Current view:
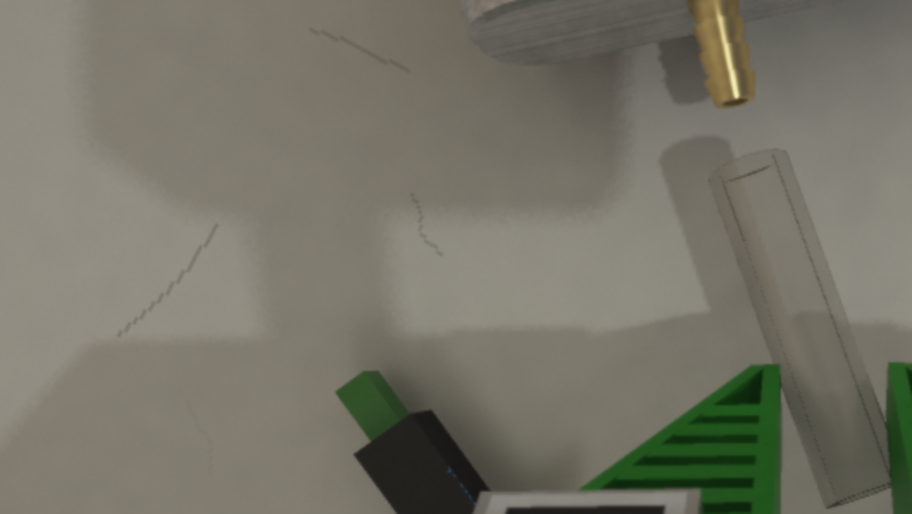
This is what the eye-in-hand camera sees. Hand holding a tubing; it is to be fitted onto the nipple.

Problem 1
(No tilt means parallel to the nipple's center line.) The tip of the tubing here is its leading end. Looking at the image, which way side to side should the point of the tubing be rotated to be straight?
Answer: Right
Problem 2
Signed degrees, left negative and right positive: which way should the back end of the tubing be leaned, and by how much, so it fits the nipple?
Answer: -7°
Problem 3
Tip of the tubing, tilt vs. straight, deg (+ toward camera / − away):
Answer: -5°
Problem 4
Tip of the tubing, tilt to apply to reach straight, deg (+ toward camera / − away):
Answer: 5°
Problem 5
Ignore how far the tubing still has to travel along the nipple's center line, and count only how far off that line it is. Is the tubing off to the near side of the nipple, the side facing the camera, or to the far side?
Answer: near
